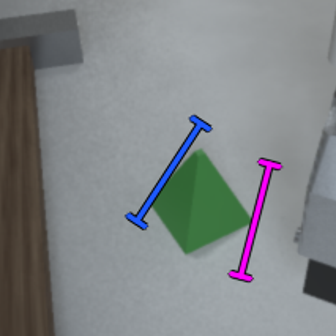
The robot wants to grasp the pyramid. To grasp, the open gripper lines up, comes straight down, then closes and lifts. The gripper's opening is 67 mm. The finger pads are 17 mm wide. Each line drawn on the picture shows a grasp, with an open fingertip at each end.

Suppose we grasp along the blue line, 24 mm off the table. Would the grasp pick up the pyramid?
No.
